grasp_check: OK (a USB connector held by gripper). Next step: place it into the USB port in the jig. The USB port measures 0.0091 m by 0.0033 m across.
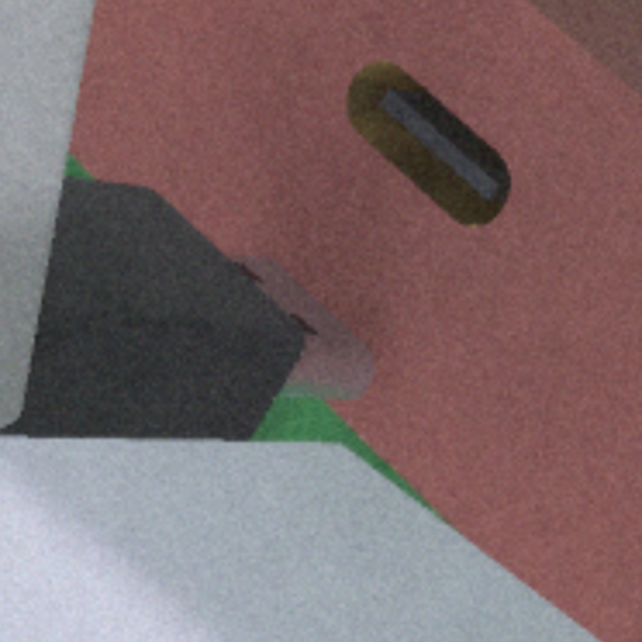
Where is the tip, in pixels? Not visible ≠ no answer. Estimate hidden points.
[309, 328]

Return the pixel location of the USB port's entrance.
[426, 142]

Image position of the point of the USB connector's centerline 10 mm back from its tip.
[148, 314]

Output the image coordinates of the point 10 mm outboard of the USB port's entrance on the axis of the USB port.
[277, 129]

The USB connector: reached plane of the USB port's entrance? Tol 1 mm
yes

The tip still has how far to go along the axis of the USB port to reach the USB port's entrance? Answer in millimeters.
0.4 mm

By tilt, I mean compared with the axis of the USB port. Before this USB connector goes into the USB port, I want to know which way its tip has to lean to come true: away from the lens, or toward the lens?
Away from the lens

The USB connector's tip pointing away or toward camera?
toward

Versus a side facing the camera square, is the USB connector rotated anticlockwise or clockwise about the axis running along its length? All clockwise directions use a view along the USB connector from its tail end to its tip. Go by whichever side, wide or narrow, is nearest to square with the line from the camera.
clockwise

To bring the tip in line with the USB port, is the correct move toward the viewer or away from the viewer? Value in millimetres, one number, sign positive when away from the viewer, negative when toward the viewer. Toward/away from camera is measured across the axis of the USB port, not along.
-4.8

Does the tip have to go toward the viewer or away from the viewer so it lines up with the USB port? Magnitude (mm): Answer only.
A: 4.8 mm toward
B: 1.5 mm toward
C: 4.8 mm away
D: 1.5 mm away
A

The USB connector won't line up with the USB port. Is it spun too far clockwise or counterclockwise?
It's spun 2.3° too far counterclockwise.

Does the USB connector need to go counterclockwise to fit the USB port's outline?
No

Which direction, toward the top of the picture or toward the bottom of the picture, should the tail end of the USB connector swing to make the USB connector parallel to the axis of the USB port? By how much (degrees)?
down, 2.3°

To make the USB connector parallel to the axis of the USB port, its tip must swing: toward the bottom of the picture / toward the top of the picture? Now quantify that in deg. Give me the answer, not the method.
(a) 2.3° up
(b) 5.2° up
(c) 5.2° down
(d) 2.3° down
a
